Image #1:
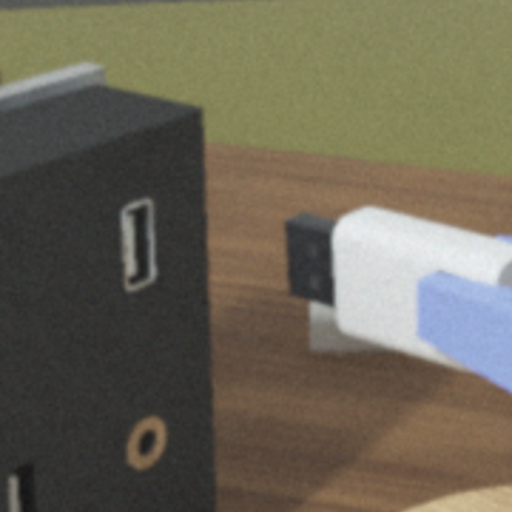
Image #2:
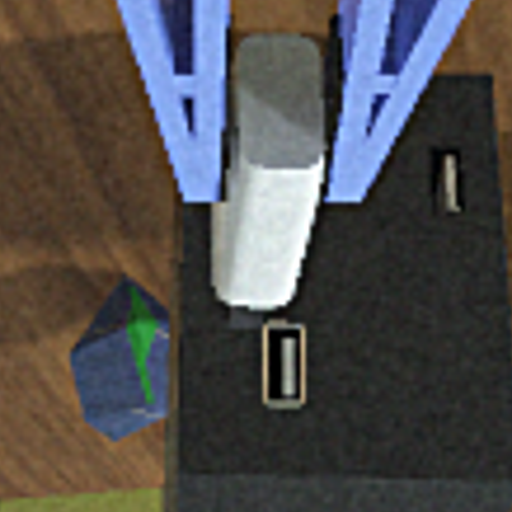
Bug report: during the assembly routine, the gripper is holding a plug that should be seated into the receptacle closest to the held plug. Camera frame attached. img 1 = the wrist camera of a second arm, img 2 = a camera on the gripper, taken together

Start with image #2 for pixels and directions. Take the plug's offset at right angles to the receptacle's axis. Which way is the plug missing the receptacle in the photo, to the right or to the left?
It's missing it to the left.
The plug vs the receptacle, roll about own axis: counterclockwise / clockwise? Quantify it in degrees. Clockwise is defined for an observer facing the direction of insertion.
2° counterclockwise
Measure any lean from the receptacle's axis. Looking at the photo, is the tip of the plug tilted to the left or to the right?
To the left.
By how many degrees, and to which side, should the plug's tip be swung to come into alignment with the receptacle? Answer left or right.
3 degrees, right
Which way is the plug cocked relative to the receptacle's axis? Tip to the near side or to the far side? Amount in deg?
0°
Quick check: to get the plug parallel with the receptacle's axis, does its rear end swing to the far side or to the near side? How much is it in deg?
0°
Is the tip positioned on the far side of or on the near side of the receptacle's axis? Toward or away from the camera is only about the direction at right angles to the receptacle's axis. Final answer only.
near side
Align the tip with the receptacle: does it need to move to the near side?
no
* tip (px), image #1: [296, 253]
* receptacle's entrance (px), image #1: [138, 244]
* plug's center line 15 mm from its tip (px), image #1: [371, 274]
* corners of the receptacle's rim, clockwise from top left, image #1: [125, 210], [148, 202], [151, 278], [128, 287]
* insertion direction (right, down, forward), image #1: [-0.84, -0.16, 0.51]
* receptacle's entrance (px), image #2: [283, 363]
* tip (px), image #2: [243, 289]
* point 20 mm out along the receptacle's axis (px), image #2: [293, 297]
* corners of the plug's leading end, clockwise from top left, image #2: [225, 249], [259, 250], [261, 330], [227, 329]
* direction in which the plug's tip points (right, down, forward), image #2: [-0.05, 0.42, 0.91]
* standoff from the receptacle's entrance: 25.5 mm
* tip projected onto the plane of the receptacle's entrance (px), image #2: [237, 375]
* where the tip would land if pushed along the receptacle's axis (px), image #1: [169, 220]
